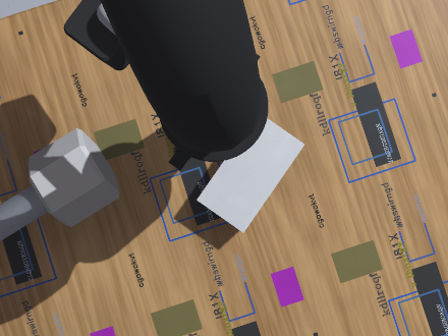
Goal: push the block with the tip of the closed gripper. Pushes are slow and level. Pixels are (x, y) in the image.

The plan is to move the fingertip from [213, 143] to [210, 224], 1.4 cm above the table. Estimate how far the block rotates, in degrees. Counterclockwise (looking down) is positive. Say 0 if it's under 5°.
26
